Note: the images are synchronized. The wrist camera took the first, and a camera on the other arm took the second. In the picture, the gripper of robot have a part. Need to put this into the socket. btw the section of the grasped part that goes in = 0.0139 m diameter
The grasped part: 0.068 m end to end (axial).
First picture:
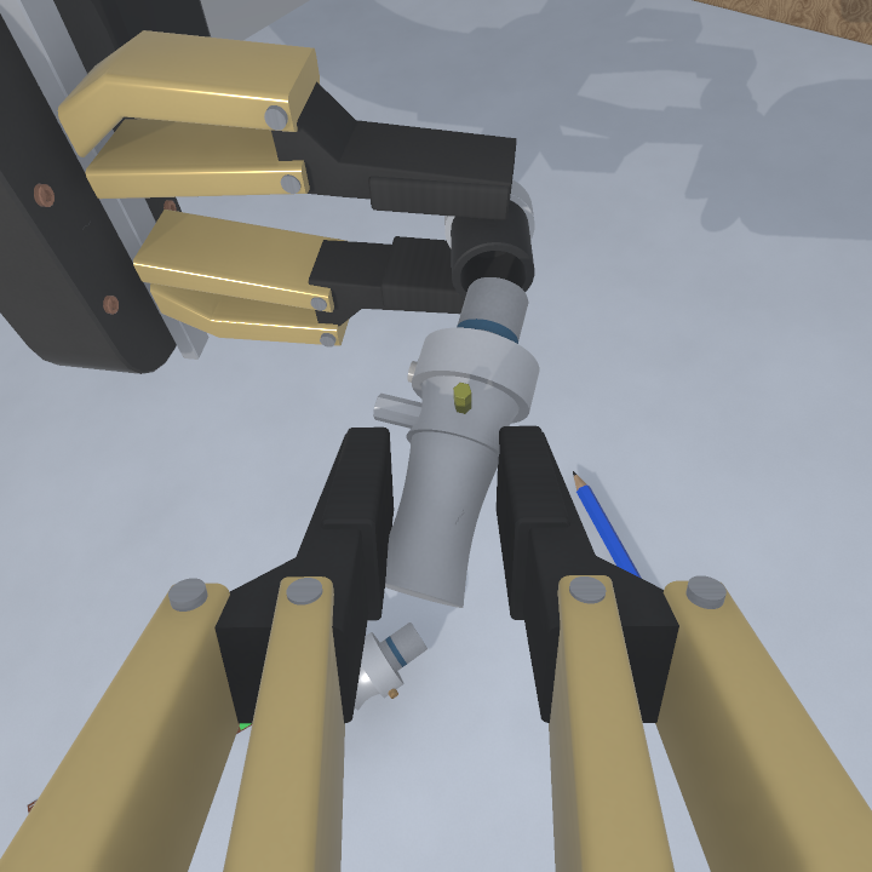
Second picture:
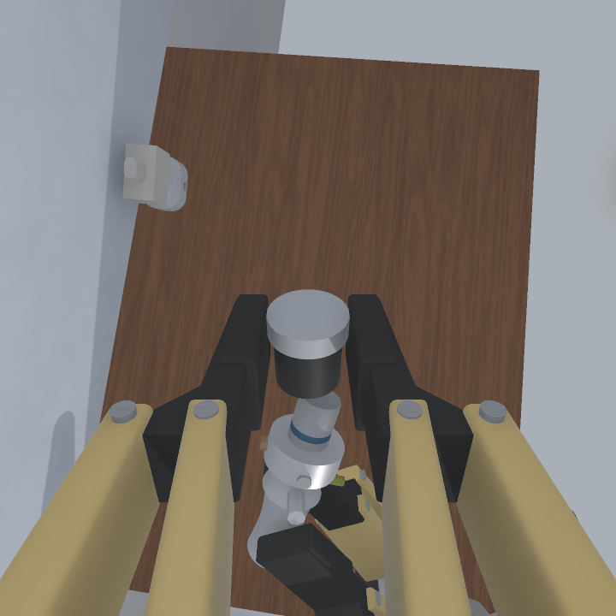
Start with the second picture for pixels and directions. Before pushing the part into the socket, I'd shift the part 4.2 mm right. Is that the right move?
Not yet. That move goes the wrong way. Tilt the part's tail end 15 deg right and 16 deg farther from the camera, pivoting on its tip. Shift the part 4.2 mm left. Then guide it straight in.
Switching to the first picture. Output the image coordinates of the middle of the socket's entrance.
(493, 277)
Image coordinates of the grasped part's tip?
(498, 294)
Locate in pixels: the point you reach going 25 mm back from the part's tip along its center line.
(471, 394)
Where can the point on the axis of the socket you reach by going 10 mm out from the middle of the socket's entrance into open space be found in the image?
(495, 306)
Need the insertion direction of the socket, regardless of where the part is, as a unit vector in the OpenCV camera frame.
[0.00, -0.83, 0.56]
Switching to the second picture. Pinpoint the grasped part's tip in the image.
(321, 397)
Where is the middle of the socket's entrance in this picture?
(308, 374)
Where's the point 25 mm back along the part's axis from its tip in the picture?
(301, 457)
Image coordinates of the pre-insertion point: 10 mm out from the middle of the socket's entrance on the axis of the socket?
(308, 396)
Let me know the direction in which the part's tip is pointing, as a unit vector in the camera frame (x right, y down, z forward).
[0.26, -0.90, -0.35]
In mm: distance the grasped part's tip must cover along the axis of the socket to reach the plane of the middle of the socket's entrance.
10.6 mm
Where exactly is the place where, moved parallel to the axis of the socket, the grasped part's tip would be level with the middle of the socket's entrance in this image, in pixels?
(321, 373)
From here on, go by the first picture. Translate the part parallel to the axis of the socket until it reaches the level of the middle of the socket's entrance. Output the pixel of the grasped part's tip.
(496, 263)
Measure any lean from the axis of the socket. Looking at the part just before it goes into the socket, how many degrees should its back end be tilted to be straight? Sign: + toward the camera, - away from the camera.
+14°
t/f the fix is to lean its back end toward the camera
true
